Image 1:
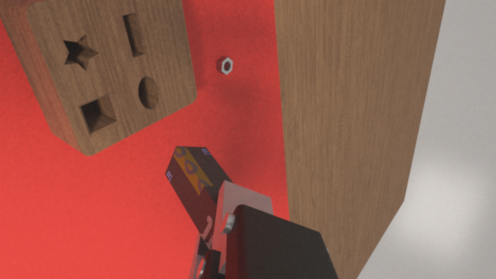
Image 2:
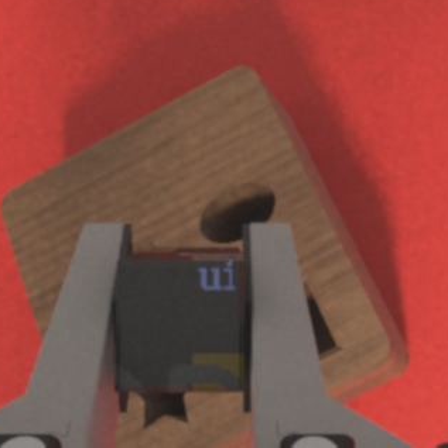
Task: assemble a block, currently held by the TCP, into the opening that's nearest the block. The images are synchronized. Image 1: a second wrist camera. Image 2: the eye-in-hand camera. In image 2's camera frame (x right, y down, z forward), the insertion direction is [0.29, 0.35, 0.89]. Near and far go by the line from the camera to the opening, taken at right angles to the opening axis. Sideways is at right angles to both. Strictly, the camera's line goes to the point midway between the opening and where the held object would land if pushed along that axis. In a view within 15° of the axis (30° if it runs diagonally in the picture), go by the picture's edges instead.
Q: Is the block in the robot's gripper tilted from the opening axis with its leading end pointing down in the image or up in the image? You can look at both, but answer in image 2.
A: Up
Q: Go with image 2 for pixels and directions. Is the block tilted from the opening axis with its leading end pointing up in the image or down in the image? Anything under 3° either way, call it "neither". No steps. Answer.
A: Up
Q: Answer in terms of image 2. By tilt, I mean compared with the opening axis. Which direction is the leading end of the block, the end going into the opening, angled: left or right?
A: left
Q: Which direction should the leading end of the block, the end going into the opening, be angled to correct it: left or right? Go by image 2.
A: right
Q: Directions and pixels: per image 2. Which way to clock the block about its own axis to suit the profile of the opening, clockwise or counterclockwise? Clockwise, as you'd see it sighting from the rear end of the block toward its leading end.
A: Counterclockwise
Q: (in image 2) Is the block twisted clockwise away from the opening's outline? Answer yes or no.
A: Yes
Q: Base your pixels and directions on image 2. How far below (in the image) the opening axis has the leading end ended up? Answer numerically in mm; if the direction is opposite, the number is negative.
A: 0.8
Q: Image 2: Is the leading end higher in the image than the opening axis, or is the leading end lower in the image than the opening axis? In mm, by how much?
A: 0.8 mm lower
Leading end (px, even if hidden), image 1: (184, 159)
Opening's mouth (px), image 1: (101, 114)
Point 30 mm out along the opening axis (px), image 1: (134, 131)
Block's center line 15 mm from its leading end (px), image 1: (200, 183)
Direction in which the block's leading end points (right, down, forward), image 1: [-0.53, -0.57, 0.63]
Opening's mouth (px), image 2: (289, 327)
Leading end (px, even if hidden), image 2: (196, 290)
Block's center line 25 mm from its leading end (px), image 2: (190, 303)
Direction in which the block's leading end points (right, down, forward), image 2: [0.00, 0.16, 0.99]
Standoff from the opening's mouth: 68.1 mm
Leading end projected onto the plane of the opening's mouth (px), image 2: (292, 331)
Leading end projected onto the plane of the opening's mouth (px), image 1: (99, 116)
